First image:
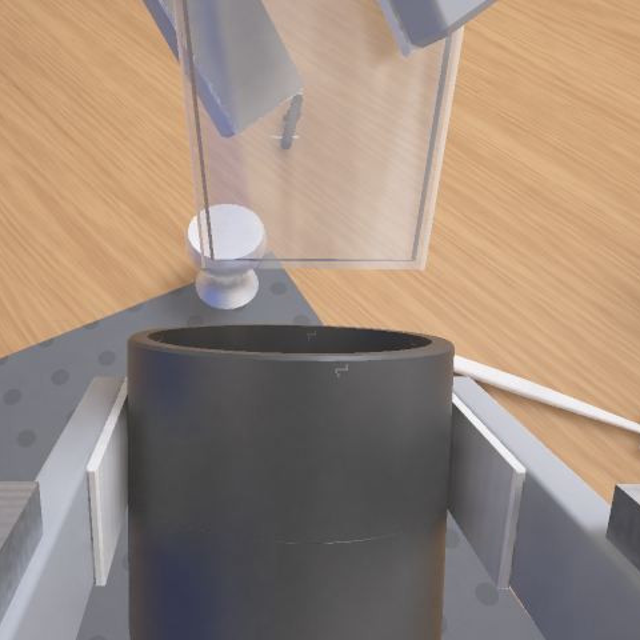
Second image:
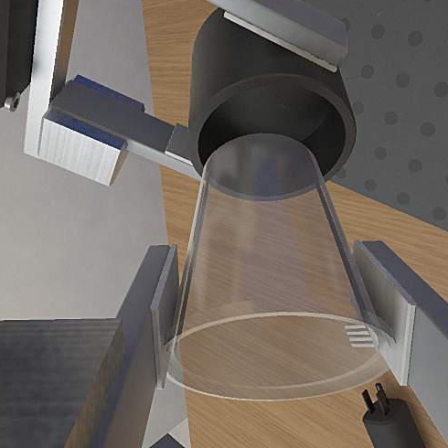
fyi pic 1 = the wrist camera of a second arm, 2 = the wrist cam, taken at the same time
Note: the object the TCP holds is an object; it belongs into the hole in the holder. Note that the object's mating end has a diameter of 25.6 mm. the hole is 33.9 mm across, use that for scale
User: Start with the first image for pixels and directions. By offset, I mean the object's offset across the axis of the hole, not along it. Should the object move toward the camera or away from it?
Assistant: away
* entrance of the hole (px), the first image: (286, 336)
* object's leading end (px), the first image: (310, 268)
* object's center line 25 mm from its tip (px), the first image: (315, 47)
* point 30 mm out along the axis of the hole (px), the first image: (291, 83)
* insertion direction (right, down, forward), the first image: [-0.01, 1.00, 0.10]
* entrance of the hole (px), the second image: (270, 147)
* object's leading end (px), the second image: (259, 177)
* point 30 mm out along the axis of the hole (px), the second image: (283, 256)
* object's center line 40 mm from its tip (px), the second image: (274, 353)
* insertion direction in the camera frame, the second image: [-0.01, -0.78, 0.63]
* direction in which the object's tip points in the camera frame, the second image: [0.00, -0.78, 0.63]
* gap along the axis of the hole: 8.2 mm
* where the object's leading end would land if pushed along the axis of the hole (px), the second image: (257, 152)
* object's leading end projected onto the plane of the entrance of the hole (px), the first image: (308, 338)
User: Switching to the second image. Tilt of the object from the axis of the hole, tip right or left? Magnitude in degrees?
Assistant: right, 0.4°
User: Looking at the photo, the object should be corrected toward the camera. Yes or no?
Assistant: Yes
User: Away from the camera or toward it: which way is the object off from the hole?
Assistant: away
